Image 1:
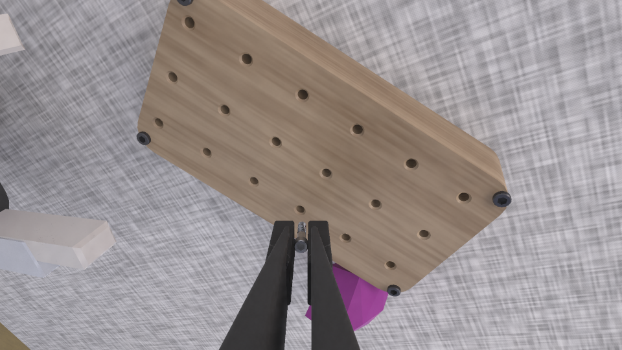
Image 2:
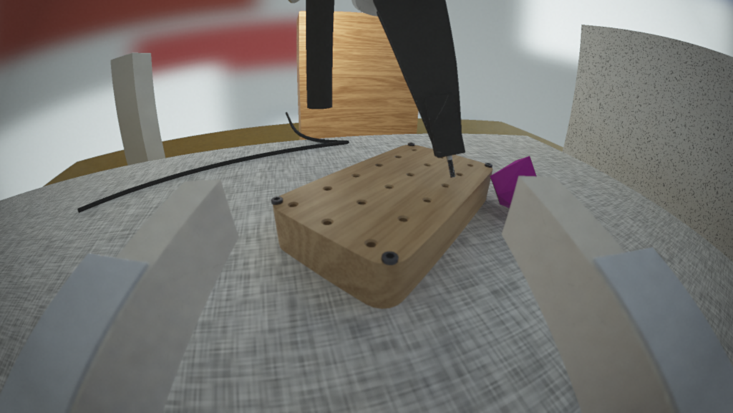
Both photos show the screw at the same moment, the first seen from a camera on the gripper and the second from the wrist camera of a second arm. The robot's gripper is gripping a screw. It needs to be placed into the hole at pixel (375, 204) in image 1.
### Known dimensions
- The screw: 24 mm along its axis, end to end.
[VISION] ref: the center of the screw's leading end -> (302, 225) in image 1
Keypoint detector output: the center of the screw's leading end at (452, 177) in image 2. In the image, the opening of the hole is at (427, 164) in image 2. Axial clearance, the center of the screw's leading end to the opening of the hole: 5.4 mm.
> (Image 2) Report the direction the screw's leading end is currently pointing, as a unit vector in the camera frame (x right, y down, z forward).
[0.23, 0.96, 0.19]
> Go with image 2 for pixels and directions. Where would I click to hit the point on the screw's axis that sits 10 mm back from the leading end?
(450, 162)
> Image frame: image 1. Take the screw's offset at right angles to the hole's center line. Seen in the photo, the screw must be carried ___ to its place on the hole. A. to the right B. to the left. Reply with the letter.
A
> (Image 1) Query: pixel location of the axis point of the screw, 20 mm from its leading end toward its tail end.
(301, 243)
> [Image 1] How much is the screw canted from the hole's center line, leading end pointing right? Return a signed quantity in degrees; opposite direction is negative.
-10
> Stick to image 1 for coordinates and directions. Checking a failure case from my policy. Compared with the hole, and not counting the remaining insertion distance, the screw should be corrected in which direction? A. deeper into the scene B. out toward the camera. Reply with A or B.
B
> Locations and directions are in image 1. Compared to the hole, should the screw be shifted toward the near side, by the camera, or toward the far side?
Toward the near side, 22 mm.
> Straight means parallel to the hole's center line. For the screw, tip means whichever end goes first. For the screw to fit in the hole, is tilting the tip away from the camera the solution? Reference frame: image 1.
No
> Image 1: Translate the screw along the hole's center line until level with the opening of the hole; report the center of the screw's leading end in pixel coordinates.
(305, 218)
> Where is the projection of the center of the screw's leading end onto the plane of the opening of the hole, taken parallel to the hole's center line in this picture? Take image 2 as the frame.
(451, 184)
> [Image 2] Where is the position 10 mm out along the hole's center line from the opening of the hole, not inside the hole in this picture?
(428, 152)
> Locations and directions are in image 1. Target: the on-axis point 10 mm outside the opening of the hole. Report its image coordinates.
(372, 218)
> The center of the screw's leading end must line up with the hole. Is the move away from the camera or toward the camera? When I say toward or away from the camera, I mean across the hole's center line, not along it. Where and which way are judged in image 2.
Away
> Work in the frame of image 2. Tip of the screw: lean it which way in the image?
Left
